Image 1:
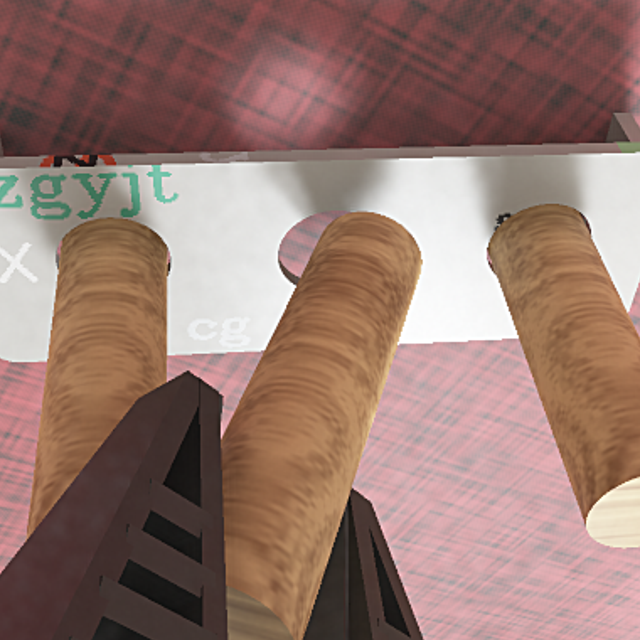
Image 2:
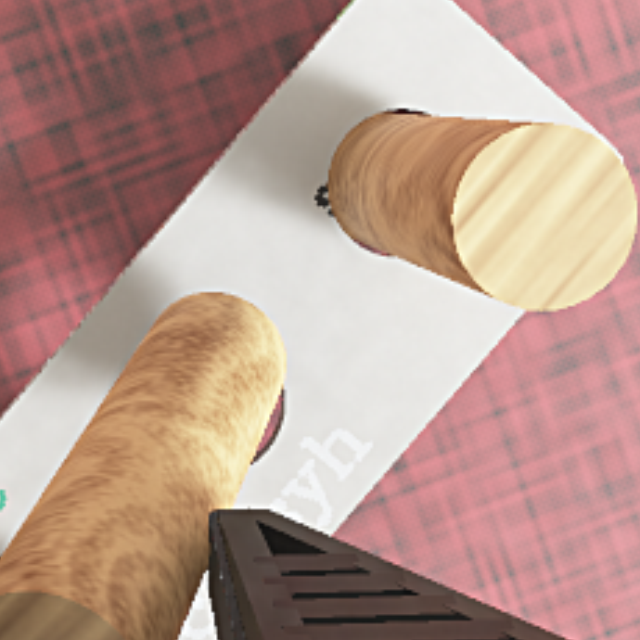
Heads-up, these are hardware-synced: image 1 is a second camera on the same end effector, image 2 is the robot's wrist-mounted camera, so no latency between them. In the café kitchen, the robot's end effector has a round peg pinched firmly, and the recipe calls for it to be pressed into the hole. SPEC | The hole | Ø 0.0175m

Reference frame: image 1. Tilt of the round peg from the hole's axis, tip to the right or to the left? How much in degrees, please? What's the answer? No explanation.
20 deg right
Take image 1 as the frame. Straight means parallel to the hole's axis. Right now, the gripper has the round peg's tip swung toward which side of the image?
Right
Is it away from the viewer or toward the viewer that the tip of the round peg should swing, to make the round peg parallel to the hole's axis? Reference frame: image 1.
toward
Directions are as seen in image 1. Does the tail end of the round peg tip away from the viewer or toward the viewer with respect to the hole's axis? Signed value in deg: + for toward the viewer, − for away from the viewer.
11
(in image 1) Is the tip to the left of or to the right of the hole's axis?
right
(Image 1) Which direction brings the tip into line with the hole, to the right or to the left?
left
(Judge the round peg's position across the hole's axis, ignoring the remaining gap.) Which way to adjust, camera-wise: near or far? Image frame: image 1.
Far.
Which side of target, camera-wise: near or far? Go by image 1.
Near.
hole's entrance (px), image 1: (332, 253)
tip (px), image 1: (369, 257)
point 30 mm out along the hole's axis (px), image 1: (358, 396)
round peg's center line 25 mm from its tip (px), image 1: (328, 360)
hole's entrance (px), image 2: (212, 404)
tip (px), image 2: (215, 359)
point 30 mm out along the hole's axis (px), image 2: (250, 461)
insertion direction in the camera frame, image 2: [-0.07, -0.13, 0.99]
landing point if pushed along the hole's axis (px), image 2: (208, 350)
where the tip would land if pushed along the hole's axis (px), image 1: (363, 230)
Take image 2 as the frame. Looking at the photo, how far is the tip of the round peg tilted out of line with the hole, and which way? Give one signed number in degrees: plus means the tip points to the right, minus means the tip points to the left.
18°
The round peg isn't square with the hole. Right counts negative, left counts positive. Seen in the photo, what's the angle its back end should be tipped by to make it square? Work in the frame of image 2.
-18°
